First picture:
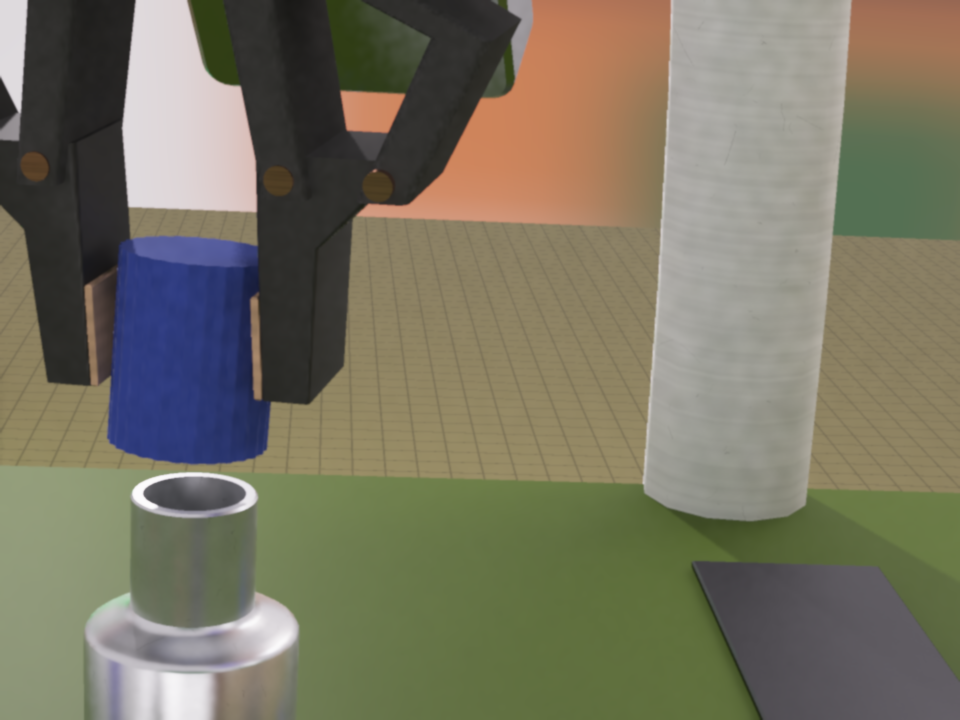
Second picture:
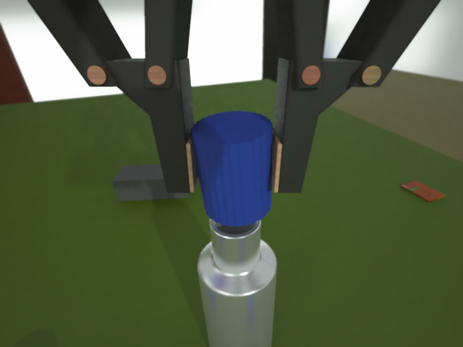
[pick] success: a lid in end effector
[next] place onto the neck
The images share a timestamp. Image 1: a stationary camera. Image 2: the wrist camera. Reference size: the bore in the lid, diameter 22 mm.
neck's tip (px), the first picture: (194, 493)
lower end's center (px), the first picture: (187, 441)
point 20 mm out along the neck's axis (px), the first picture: (196, 375)
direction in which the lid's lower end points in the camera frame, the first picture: [-0.11, 0.97, 0.22]
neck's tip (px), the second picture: (235, 219)
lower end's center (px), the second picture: (237, 202)
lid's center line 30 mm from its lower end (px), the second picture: (231, 129)
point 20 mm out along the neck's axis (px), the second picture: (233, 176)
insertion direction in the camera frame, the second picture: [0.04, 0.86, 0.51]
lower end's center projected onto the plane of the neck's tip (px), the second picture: (238, 219)
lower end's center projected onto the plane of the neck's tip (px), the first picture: (187, 491)
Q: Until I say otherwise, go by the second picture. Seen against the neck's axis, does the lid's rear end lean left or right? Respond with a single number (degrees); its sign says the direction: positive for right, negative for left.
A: -2
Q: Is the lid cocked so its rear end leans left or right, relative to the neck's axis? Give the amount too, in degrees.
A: left, 2°
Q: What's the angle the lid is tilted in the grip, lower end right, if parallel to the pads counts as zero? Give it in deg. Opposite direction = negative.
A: +4
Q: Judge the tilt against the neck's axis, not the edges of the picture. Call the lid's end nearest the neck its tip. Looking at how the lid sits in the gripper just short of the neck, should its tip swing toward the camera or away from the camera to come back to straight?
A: Its tip should swing 3° toward the camera.
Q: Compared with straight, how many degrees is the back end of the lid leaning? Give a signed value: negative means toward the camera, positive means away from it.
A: -3°
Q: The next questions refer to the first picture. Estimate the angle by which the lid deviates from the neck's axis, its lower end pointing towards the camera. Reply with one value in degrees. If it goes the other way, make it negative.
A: +3
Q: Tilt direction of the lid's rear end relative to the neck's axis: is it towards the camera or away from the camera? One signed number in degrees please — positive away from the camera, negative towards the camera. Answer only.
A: +3
